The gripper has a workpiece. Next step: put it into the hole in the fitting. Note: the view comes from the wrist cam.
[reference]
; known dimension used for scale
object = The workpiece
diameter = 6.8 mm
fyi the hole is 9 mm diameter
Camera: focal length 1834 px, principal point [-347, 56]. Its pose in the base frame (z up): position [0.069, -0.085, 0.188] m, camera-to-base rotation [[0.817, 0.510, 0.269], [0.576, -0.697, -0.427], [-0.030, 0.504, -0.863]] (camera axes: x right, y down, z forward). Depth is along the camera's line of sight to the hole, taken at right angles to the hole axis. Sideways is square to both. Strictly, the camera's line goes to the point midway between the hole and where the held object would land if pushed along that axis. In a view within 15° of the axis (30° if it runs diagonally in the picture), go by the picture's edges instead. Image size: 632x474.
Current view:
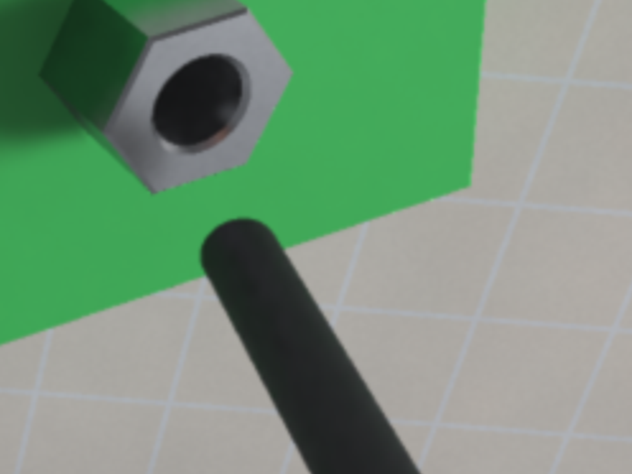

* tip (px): [238, 251]
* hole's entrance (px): [201, 104]
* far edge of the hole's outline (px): [228, 129]
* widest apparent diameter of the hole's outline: 103 px
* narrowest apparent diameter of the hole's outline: 74 px
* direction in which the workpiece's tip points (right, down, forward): [0.00, -0.42, 0.91]
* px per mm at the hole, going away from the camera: 8.3
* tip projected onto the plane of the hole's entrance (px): [186, 203]
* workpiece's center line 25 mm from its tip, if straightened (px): [425, 425]
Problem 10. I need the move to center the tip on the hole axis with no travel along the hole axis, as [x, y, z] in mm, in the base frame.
[-5.9, 8.4, -0.5]
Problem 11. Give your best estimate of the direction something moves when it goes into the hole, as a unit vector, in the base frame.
[-0.24, -0.23, -0.94]
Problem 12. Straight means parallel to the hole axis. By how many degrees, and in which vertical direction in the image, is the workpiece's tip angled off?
10° up
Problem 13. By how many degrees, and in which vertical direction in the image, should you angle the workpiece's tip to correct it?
10° down
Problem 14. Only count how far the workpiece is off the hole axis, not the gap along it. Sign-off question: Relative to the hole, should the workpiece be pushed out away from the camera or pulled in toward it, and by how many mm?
In toward the camera, 7.0 mm
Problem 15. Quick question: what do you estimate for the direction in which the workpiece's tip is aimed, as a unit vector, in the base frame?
[0.03, -0.10, -0.99]
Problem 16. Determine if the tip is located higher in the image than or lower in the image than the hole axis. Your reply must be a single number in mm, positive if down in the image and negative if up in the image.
7.5
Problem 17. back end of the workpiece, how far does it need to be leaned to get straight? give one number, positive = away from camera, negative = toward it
+15°
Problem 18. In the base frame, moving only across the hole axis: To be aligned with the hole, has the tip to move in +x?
no
